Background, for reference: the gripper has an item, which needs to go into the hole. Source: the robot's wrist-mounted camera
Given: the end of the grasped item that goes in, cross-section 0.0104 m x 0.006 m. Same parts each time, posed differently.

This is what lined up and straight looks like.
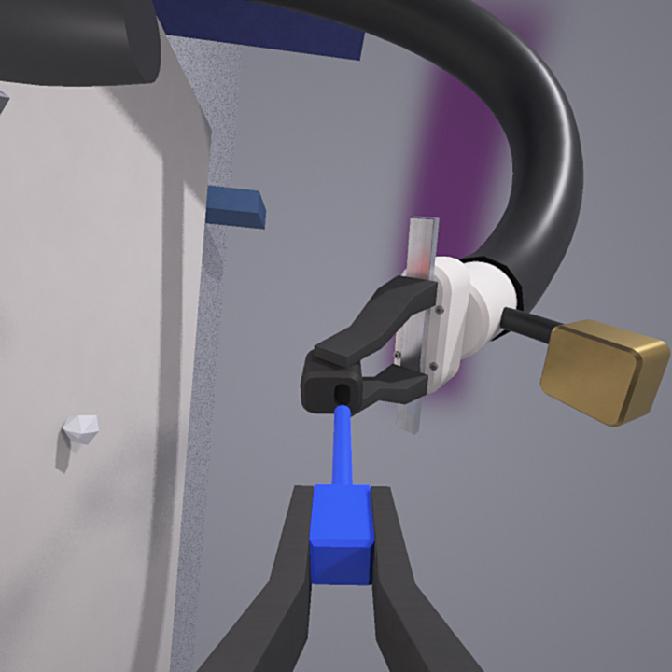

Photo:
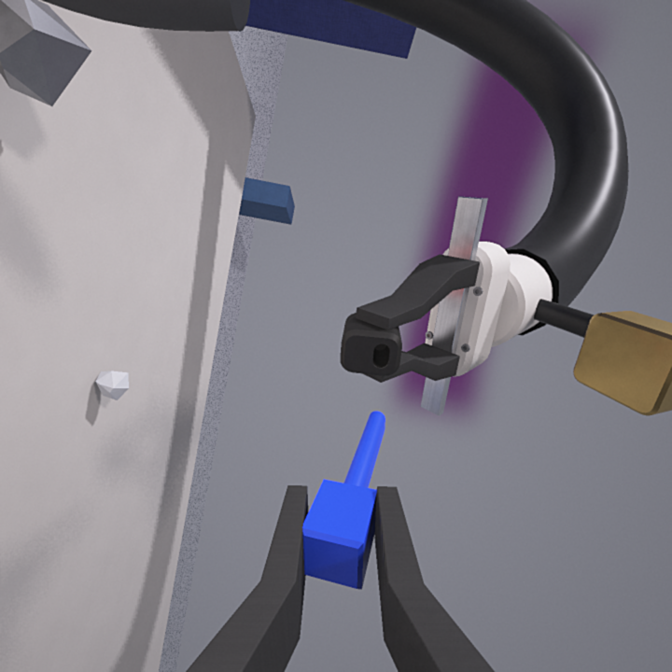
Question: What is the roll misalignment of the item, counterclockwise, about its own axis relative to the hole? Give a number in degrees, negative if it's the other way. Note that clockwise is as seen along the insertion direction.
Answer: 4

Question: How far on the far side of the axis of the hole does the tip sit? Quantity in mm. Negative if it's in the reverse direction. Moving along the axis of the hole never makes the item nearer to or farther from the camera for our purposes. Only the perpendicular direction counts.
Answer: 14.5

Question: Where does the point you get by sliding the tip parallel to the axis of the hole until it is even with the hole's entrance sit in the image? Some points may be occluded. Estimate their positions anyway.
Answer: [376, 386]

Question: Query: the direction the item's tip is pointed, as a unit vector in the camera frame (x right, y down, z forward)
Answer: [0.28, -0.34, 0.90]

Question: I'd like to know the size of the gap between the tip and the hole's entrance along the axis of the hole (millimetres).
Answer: 27.8

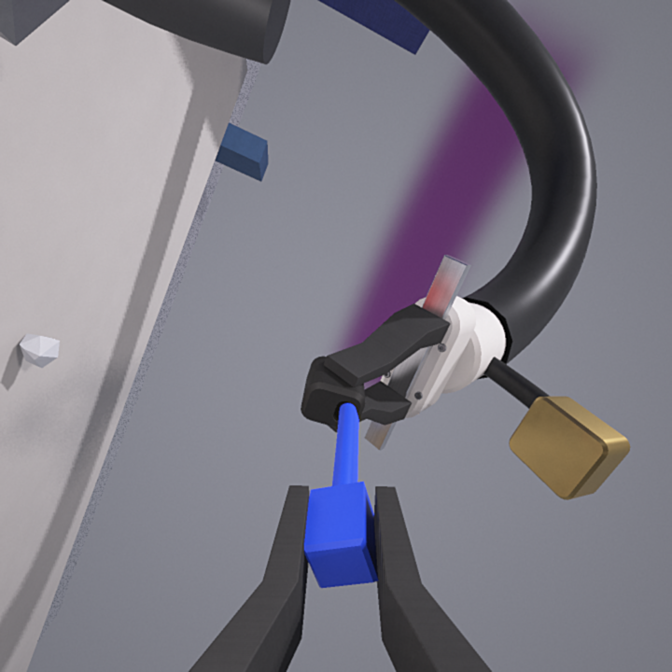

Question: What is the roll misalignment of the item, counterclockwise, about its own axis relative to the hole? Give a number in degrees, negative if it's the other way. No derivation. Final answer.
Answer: 33

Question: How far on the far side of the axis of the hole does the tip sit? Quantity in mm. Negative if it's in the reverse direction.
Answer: -11.0

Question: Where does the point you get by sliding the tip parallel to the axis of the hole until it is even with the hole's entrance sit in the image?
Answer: [349, 390]

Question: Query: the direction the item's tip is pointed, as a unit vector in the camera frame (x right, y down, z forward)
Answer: [0.07, -0.41, 0.91]

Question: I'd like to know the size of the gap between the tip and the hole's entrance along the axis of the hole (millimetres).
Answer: 16.3

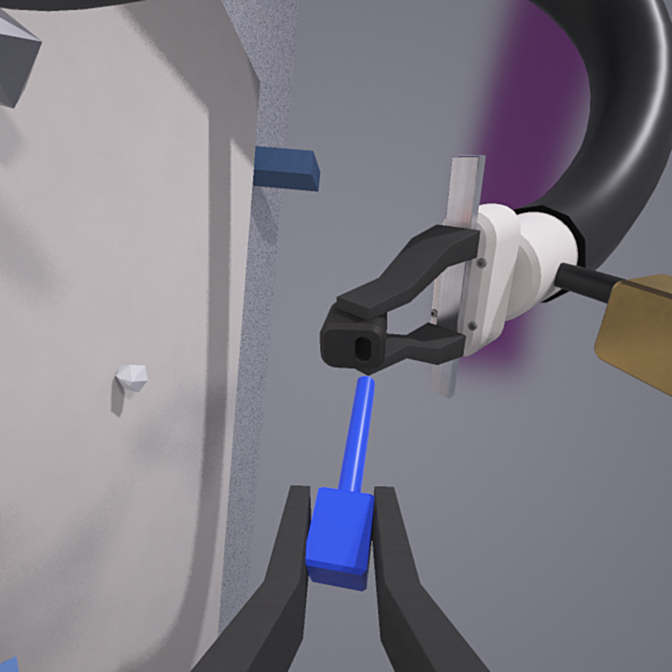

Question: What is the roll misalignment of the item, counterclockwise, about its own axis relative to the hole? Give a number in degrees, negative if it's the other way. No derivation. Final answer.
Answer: -1

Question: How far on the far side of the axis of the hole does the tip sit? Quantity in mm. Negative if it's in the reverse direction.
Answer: 3.4

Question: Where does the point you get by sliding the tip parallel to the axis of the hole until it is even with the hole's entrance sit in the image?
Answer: [370, 358]

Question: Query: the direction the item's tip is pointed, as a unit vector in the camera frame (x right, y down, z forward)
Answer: [0.18, -0.68, 0.71]

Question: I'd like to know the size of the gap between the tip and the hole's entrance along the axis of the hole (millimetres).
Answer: 18.9

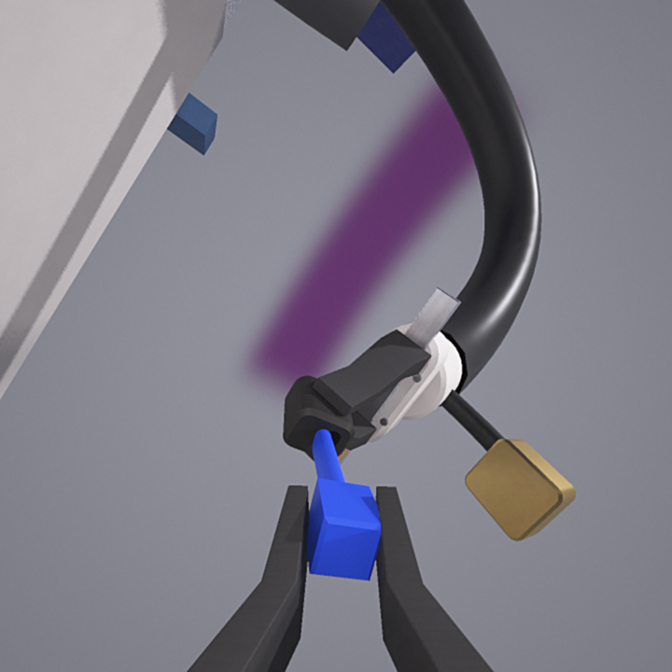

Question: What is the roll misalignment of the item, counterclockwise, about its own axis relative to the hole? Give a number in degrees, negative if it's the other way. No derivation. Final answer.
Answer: 14

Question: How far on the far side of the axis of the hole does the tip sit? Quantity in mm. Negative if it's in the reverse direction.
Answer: -2.4

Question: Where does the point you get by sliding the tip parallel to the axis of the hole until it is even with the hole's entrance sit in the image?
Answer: [320, 438]

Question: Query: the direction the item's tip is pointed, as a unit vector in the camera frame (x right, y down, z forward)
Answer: [-0.13, -0.16, 0.98]

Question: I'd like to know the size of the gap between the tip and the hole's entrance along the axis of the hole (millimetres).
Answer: 2.0

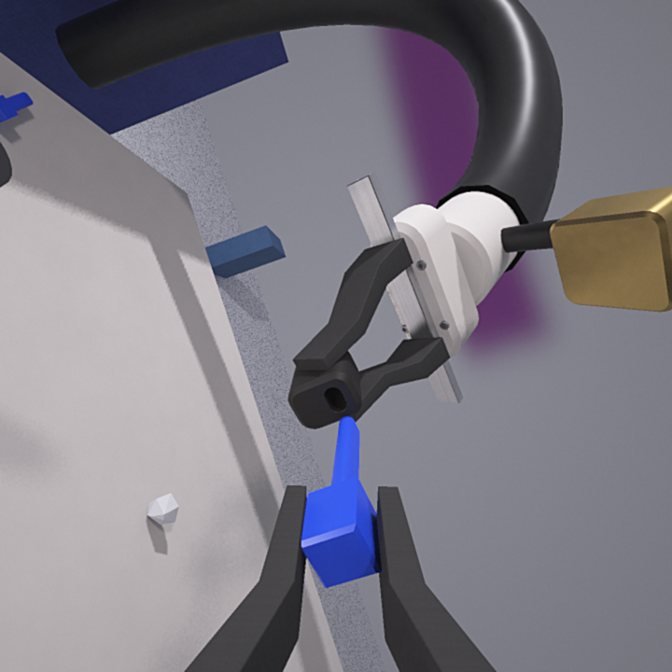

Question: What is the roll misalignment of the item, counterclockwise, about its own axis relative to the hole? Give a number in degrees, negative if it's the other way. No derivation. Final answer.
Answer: 0

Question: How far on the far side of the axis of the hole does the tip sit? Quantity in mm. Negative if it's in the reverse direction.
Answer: 11.1

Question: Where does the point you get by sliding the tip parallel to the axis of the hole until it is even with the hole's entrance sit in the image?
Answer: [349, 425]

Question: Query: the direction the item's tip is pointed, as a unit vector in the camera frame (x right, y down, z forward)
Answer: [0.08, -0.28, 0.96]

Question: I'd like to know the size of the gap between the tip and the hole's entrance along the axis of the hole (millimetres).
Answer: 1.8

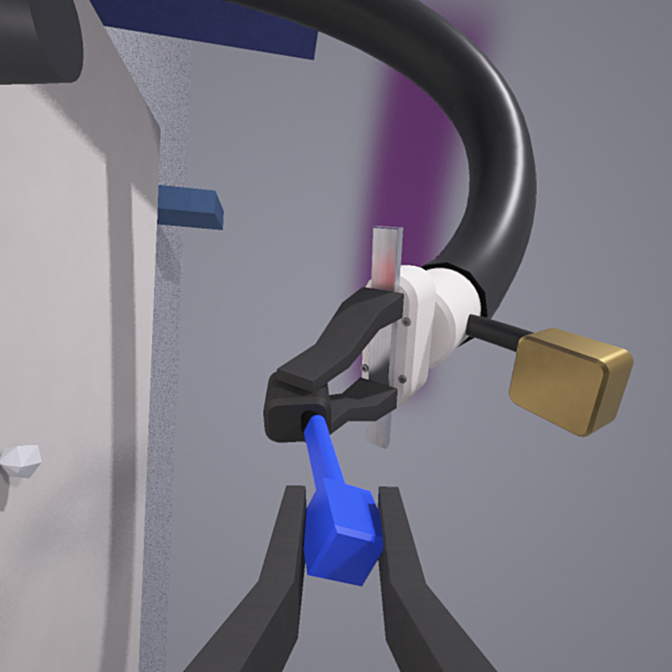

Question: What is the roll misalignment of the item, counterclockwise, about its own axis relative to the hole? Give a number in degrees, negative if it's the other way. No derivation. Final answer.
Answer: -27

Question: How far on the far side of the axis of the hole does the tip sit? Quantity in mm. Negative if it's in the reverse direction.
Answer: 0.0

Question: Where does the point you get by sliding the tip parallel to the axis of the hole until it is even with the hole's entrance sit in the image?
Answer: [314, 422]

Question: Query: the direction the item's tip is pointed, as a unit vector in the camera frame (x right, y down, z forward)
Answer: [-0.18, -0.30, 0.94]

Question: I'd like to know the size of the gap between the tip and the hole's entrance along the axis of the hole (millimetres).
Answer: 2.7

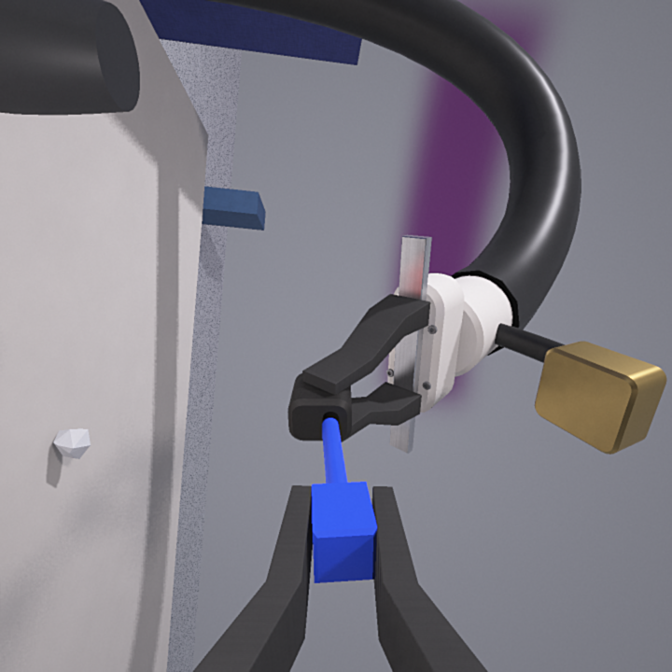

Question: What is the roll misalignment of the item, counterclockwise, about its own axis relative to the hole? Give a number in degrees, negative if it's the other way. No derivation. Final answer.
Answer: 0

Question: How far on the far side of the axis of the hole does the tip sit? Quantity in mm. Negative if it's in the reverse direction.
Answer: -2.8

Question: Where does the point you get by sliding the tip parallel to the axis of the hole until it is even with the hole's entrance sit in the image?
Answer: [330, 417]

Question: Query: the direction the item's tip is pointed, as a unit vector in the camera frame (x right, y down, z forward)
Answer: [-0.07, -0.26, 0.96]

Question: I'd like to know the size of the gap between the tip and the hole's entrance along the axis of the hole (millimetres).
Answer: 8.3
